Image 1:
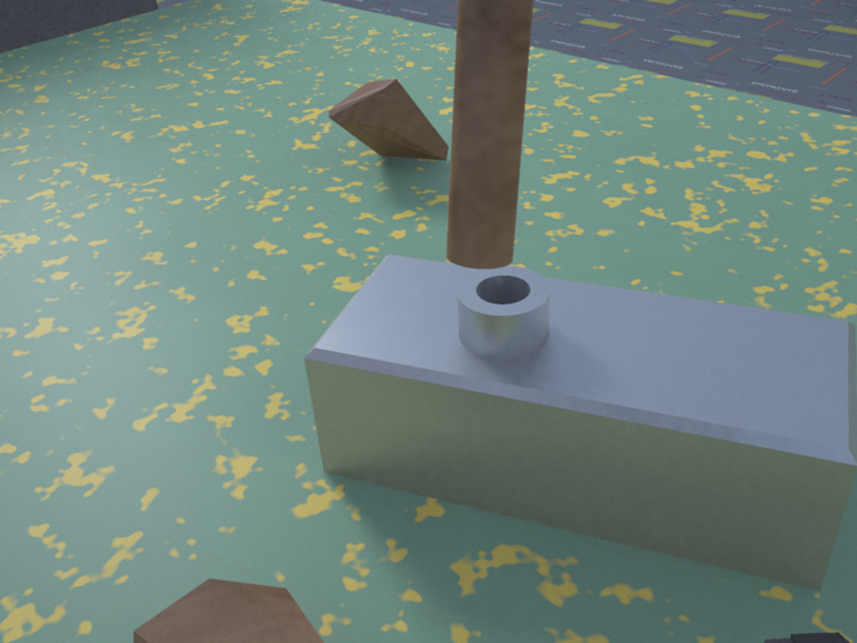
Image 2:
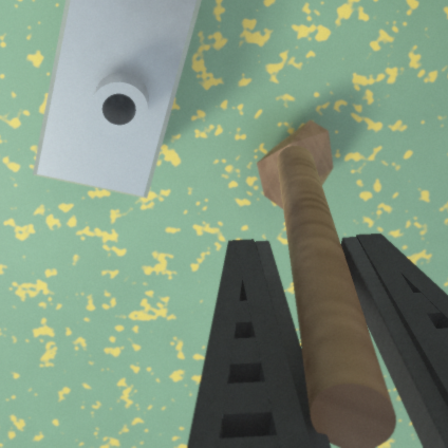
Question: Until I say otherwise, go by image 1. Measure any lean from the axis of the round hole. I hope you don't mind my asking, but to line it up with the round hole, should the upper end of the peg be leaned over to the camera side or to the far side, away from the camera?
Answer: Camera side
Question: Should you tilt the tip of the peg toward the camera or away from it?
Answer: away
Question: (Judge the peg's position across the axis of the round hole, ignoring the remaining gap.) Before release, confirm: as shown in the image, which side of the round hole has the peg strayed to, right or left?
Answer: Left
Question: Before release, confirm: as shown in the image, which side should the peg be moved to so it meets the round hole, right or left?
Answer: Right
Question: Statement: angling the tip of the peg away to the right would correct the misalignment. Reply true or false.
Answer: true
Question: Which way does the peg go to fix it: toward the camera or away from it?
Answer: Away from the camera, 42.3 mm.
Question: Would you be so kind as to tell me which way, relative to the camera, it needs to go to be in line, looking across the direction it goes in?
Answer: Away from the camera
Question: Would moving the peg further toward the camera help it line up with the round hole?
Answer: No
